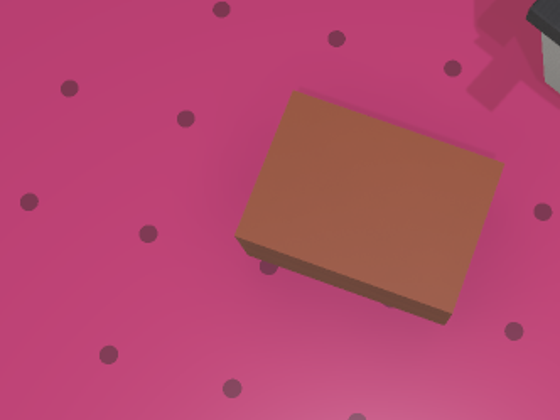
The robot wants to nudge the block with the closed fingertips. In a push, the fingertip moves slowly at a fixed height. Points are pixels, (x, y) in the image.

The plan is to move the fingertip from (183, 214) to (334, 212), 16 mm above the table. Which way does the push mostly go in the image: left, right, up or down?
right

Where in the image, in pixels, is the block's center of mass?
(370, 211)

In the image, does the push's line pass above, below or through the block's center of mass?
Through it

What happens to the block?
It slides along with almost no turn.
